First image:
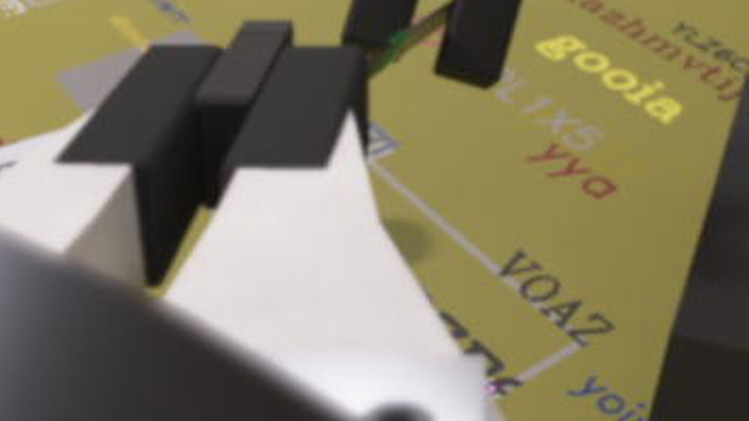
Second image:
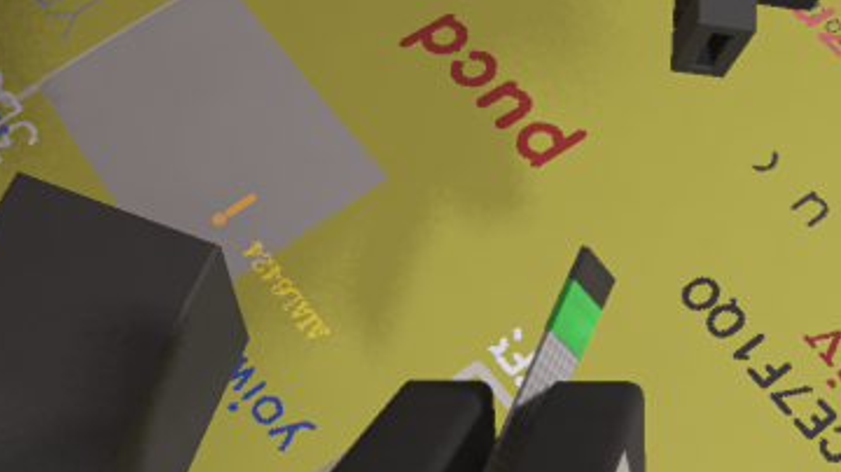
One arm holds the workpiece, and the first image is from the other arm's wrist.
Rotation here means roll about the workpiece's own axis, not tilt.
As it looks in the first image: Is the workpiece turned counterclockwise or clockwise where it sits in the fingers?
Clockwise

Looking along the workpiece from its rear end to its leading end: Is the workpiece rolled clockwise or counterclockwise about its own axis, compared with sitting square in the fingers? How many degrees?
Counterclockwise, 16.2°

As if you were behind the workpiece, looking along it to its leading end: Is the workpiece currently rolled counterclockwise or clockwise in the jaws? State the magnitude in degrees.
Counterclockwise, 16.2°
